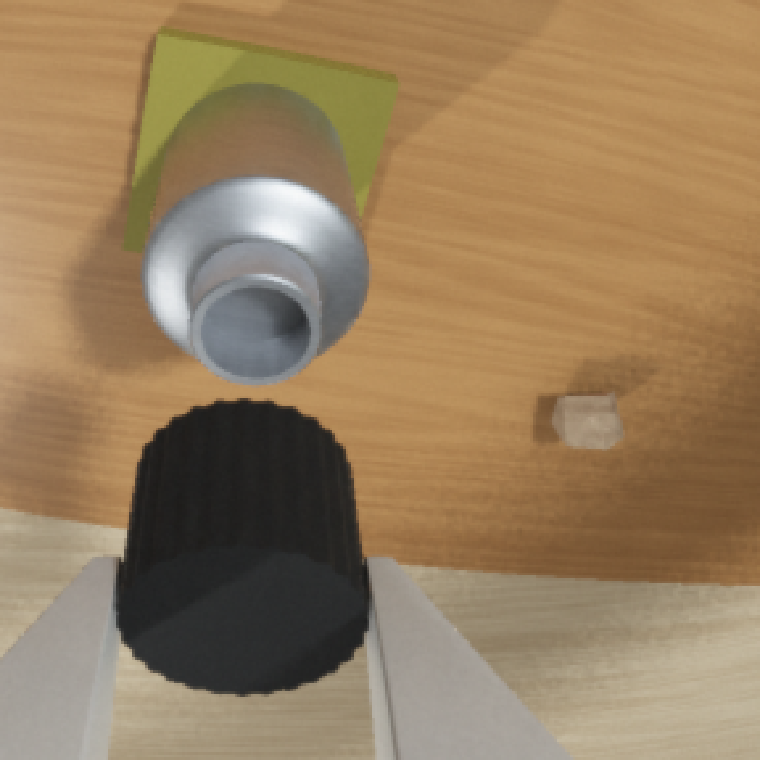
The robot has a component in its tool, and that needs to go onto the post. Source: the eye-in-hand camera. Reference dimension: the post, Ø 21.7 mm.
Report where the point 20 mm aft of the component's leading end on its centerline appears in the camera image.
(242, 603)

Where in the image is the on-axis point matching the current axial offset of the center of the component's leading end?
(256, 483)

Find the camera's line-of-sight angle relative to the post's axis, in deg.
34°

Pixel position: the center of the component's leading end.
(244, 482)

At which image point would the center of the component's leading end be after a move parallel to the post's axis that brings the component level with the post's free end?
(245, 333)

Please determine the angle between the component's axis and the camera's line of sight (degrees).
44°

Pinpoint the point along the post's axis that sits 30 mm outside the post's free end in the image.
(256, 460)

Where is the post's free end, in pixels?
(255, 334)

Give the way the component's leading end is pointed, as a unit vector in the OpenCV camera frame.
[0.00, -0.53, 0.85]

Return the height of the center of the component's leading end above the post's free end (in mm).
35 mm

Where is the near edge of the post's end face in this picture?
(256, 278)

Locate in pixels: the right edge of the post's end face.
(320, 334)
